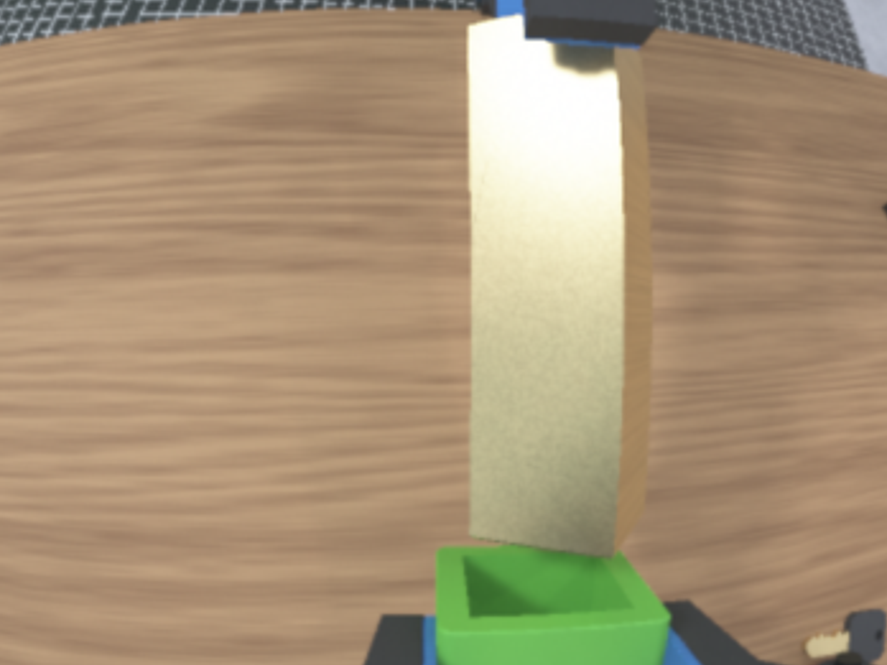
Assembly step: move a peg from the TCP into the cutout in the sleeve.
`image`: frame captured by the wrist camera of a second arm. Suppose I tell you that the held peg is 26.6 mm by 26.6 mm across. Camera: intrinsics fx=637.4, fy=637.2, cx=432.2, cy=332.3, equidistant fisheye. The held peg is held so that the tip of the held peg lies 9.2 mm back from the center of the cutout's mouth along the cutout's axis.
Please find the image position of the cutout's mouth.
[541, 580]
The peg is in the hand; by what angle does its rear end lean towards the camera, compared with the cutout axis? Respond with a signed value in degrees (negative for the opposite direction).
0
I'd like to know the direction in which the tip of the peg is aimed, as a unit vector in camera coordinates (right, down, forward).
[0.00, 1.00, 0.03]
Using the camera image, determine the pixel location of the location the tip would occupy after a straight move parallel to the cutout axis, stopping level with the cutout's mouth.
[560, 571]
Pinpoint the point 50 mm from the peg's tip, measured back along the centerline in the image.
[568, 261]
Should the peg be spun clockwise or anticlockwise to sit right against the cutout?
anticlockwise
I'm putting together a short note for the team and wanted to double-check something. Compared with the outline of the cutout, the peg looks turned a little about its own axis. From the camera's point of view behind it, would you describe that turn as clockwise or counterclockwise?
Clockwise
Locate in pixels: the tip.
[562, 527]
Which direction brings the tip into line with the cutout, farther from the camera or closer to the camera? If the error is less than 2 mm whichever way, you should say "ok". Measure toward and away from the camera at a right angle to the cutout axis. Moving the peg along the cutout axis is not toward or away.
Closer
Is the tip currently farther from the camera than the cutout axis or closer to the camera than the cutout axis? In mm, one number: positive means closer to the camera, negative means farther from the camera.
-5
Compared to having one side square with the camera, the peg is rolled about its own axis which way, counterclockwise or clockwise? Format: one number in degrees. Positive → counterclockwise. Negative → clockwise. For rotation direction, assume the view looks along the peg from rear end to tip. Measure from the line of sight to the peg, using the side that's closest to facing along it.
-17
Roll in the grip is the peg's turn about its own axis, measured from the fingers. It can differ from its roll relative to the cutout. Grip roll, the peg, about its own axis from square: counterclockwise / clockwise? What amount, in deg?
Clockwise, 29°
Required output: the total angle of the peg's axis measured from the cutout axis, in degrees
0°
